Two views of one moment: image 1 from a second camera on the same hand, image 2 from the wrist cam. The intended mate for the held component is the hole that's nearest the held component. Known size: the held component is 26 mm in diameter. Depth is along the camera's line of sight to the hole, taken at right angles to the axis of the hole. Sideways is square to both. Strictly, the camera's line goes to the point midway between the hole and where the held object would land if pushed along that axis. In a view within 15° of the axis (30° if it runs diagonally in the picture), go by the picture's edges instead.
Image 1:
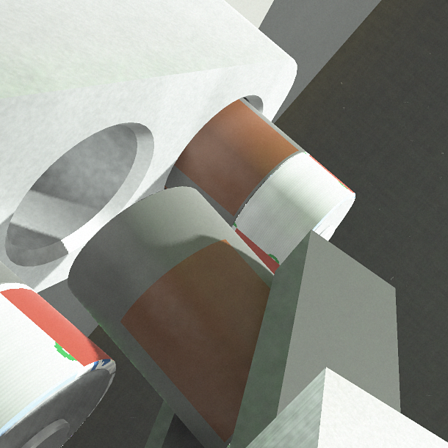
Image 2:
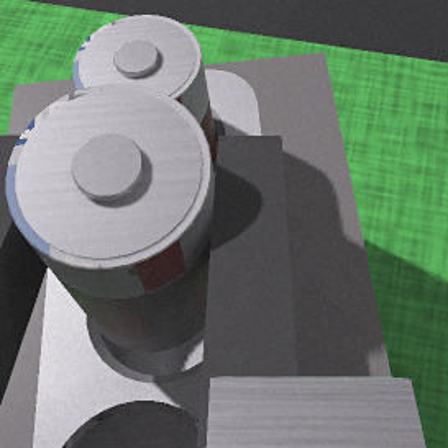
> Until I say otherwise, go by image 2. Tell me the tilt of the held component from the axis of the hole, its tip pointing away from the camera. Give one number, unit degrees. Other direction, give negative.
8.2
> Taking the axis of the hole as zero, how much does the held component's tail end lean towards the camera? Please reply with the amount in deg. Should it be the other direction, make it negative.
8.2
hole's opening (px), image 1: [85, 196]
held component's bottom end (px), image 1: [137, 241]
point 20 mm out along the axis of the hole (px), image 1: [175, 274]
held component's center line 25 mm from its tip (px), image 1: [235, 352]
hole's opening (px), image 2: [163, 304]
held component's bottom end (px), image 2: [153, 280]
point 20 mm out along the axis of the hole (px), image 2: [145, 261]
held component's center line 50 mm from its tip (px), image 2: [109, 168]
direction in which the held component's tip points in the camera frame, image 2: [0.00, 0.49, 0.87]
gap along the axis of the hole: 11 mm
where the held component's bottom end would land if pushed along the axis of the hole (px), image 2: [162, 304]
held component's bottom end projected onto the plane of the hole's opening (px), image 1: [85, 196]
